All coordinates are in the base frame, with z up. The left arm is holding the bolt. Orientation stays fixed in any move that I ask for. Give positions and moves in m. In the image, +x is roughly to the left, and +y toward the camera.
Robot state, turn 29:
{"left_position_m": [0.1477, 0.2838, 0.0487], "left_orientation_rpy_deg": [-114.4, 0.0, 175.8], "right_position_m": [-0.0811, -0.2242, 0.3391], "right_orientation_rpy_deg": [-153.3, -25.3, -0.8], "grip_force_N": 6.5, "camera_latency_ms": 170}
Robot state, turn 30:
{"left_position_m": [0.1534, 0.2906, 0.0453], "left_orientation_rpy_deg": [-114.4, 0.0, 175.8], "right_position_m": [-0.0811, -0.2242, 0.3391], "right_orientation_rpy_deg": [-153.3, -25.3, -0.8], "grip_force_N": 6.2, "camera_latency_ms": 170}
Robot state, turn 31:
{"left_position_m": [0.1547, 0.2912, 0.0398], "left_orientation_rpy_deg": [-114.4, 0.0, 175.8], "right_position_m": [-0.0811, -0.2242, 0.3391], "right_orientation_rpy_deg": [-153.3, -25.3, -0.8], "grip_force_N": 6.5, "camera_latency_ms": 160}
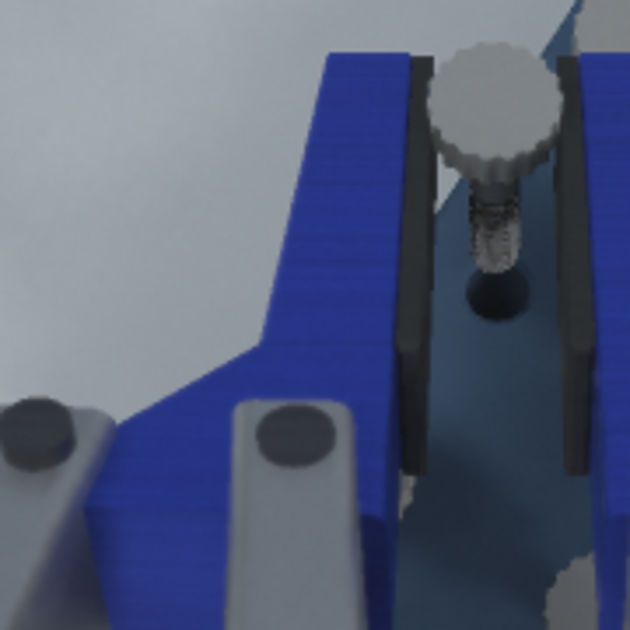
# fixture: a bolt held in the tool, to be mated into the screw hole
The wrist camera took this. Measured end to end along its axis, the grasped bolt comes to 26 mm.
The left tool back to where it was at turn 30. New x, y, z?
[0.1534, 0.2906, 0.0453]
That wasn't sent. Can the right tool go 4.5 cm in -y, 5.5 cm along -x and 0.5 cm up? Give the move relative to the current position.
[-0.0550, -0.0450, 0.0050]
